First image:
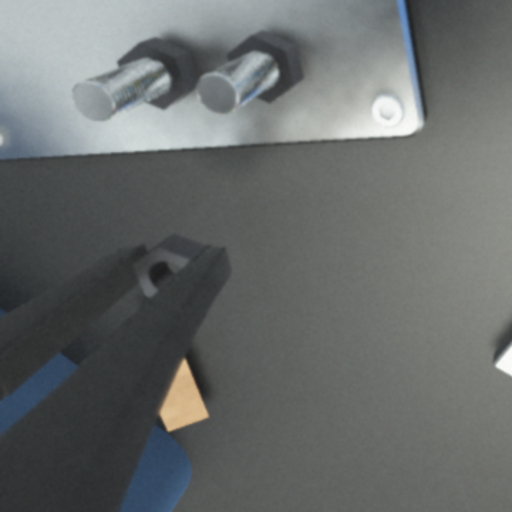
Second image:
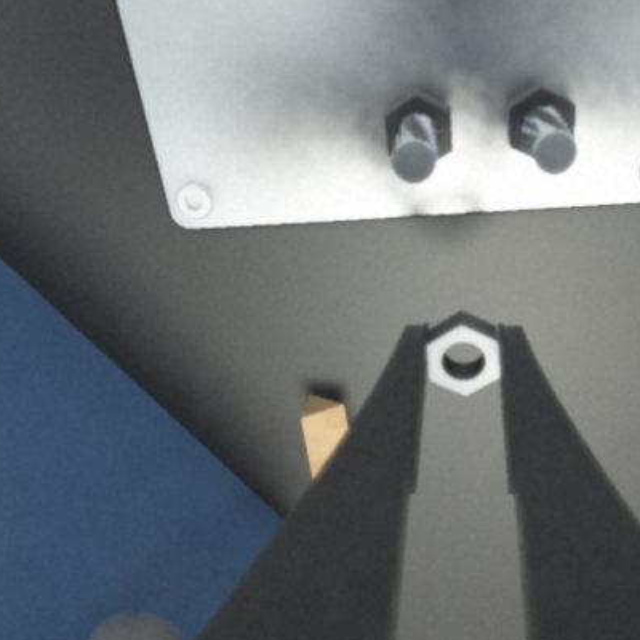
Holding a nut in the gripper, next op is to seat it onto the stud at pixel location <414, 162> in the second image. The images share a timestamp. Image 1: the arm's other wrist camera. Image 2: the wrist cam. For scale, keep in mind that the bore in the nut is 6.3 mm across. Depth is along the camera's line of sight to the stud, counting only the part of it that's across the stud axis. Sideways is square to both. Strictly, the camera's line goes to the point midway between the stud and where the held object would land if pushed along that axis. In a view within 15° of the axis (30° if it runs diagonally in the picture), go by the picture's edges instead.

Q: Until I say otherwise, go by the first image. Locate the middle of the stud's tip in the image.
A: (92, 101)

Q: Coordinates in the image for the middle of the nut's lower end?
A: (186, 262)

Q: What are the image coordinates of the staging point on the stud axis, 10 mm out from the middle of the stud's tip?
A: (44, 122)

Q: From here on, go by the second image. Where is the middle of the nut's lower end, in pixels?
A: (463, 343)

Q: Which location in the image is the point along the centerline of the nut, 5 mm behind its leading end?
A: (463, 361)

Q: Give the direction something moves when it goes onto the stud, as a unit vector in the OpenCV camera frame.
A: [-0.01, -0.47, 0.88]

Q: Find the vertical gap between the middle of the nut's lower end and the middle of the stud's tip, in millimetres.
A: 0 mm

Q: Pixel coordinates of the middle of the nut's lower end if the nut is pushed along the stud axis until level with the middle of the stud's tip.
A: (463, 343)

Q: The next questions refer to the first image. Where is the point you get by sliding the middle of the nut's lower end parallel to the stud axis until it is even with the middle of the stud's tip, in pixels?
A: (187, 262)

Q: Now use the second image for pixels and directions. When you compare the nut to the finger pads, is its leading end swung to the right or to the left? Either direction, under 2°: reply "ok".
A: ok

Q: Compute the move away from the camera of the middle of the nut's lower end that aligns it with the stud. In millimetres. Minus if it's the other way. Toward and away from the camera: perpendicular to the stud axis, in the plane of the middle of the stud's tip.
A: -26
